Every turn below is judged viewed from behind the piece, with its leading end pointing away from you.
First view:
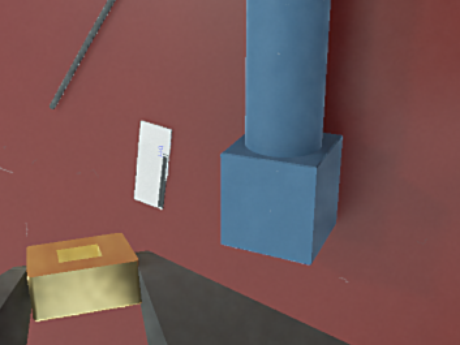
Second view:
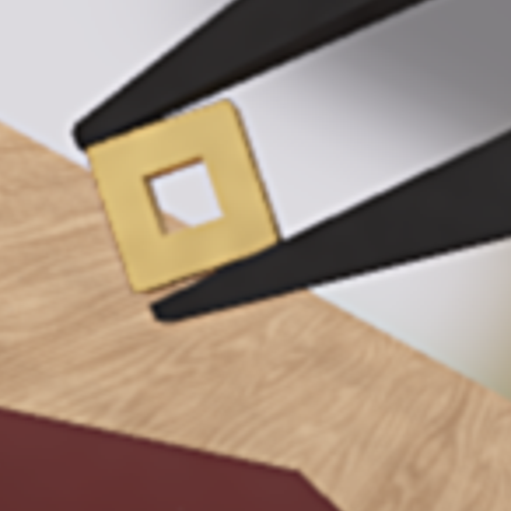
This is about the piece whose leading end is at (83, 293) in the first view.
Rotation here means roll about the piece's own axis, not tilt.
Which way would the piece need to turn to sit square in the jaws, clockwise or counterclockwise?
Clockwise
